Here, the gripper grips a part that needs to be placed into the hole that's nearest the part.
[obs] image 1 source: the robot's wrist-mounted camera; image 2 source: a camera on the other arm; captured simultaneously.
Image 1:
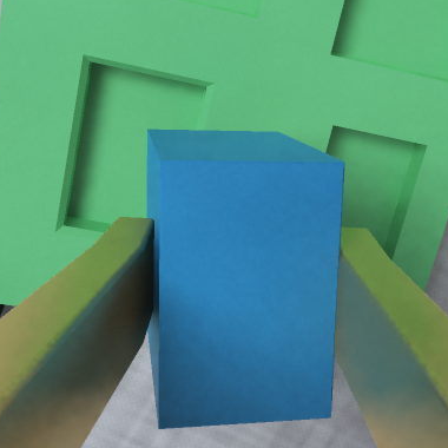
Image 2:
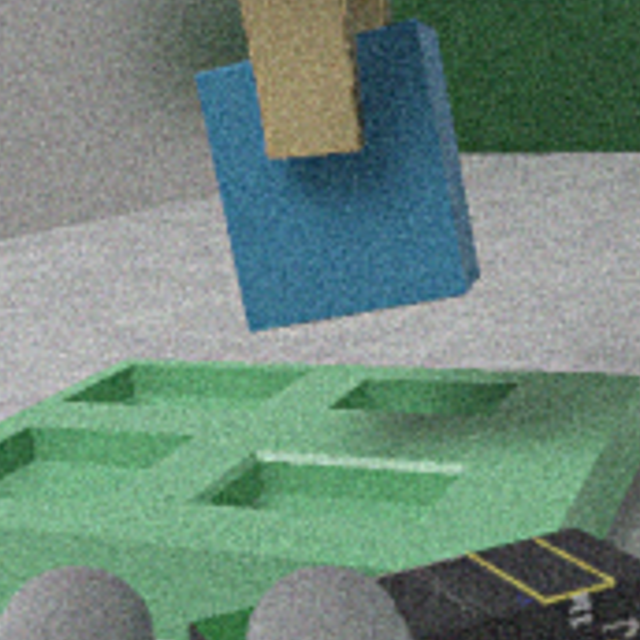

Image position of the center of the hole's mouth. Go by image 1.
[133, 159]

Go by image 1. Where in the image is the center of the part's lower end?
[211, 227]

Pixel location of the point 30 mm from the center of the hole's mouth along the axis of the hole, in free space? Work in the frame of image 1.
[127, 188]

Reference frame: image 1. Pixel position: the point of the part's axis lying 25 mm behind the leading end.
[224, 249]

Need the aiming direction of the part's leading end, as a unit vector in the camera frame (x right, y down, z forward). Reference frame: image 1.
[-0.21, -0.20, 0.96]

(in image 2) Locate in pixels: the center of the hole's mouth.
[329, 483]

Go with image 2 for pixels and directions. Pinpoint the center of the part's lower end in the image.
[367, 304]

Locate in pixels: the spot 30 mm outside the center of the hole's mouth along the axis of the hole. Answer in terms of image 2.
[320, 363]

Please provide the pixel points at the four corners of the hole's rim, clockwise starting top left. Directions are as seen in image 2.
[197, 500], [259, 452], [459, 466], [414, 520]

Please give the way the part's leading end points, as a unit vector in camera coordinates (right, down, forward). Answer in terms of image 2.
[0.21, 0.97, 0.12]

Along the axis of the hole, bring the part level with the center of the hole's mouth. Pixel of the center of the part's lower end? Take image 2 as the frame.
[376, 452]

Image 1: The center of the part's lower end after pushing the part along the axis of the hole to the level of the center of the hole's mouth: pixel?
[206, 184]

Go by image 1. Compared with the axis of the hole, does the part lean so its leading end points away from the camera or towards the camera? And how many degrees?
8° away

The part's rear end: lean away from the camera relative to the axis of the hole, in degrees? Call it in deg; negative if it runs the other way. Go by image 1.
-8

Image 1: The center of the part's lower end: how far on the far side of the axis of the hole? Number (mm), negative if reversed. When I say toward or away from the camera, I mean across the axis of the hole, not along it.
7.4

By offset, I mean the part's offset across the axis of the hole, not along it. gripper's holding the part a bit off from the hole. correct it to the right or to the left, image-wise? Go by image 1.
to the left

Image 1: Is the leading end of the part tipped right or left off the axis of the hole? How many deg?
4° left

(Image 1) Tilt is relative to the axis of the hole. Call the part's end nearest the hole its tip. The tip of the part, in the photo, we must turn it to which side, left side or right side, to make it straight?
right

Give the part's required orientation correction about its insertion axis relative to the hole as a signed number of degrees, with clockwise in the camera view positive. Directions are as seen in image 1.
10°

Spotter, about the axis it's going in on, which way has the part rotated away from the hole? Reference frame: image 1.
Counterclockwise

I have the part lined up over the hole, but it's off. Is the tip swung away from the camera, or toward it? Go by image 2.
Toward the camera.

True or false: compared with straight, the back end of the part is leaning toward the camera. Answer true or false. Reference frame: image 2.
false
